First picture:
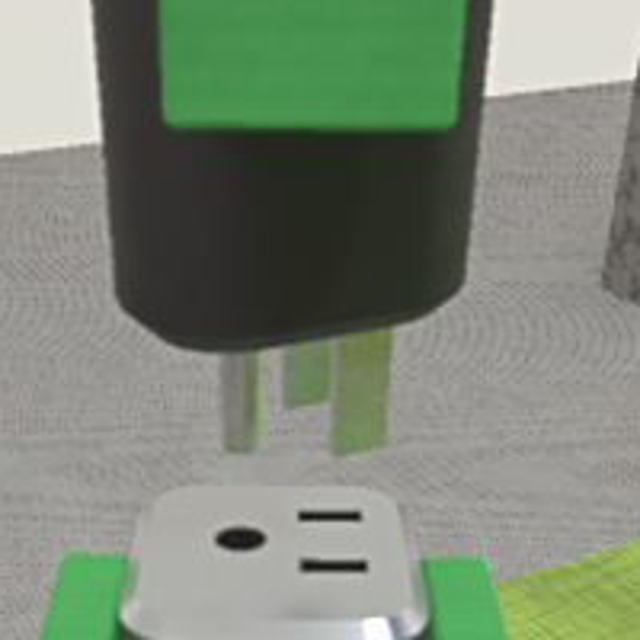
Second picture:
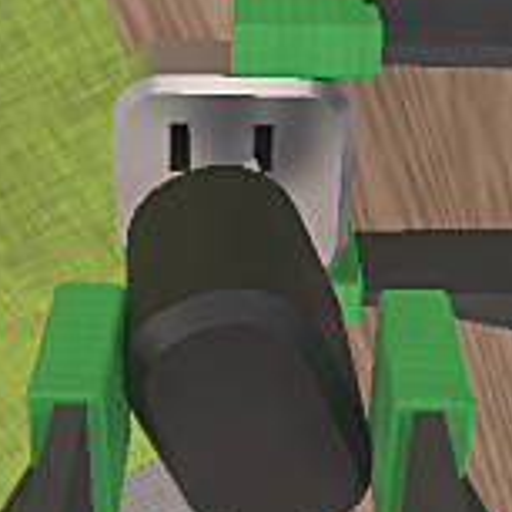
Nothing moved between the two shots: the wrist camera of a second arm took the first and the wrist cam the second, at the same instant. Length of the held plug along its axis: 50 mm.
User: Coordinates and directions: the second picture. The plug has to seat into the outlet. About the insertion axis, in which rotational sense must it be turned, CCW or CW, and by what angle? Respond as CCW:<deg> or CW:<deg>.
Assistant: CW:24
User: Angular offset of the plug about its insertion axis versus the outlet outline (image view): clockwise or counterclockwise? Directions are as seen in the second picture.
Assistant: counterclockwise
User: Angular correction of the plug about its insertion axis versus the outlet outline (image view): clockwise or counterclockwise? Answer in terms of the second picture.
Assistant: clockwise
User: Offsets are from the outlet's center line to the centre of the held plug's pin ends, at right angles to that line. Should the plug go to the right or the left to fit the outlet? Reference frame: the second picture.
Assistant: It should go to the left.
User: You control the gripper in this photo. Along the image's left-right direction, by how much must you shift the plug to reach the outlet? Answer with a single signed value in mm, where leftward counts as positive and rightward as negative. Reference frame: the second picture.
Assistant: +1.9 mm
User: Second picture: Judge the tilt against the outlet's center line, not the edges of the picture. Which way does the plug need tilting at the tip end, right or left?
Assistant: Right
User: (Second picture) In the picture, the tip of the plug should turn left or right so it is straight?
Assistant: right
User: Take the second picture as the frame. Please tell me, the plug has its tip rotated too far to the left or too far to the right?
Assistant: Too far to the left.
